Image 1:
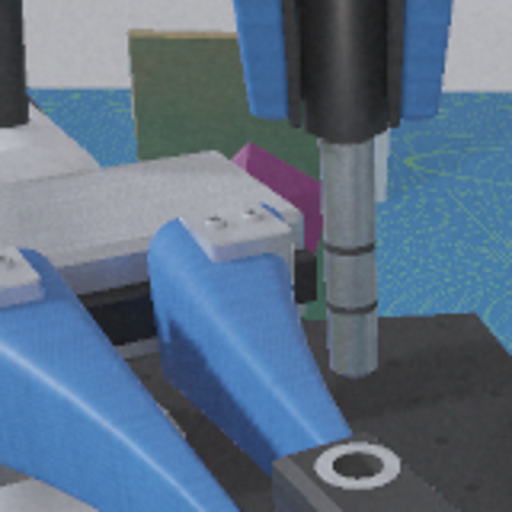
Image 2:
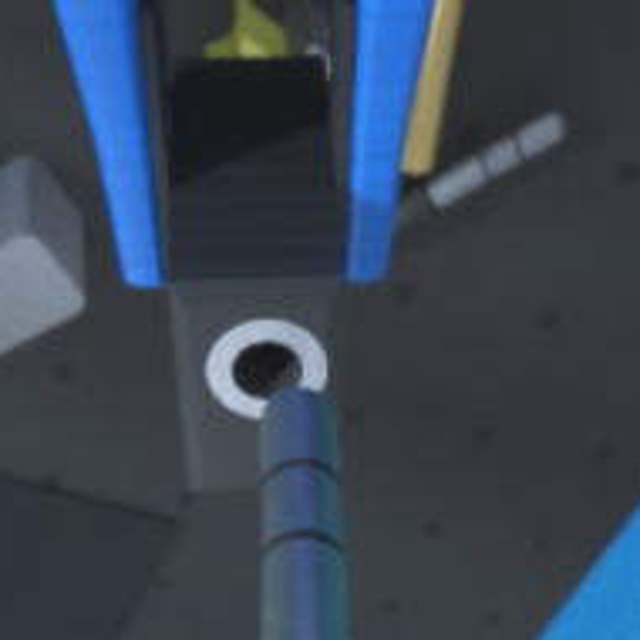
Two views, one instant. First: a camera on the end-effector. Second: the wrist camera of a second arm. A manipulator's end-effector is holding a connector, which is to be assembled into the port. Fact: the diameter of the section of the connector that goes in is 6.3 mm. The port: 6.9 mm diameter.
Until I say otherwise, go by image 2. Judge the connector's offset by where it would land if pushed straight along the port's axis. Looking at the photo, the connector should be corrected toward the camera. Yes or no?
No
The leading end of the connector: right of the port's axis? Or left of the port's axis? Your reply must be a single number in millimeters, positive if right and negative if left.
2.7
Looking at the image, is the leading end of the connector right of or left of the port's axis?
Right
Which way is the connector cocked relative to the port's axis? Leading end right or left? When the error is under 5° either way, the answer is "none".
none
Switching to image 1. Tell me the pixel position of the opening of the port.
(358, 465)
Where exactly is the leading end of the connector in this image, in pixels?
(354, 370)
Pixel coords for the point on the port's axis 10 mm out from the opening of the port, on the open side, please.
(357, 398)
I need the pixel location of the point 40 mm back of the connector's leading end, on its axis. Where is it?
(343, 28)
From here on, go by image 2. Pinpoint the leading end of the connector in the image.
(298, 409)
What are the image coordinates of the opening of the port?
(267, 371)
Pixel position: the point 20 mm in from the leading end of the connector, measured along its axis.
(304, 592)
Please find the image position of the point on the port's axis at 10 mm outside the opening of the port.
(269, 448)
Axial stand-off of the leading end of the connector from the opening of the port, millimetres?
10.9 mm
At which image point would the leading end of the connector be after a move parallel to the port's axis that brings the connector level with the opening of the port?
(293, 323)
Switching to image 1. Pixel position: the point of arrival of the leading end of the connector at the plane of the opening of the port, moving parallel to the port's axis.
(355, 443)
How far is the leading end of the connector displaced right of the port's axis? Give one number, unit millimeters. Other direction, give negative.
-0.4
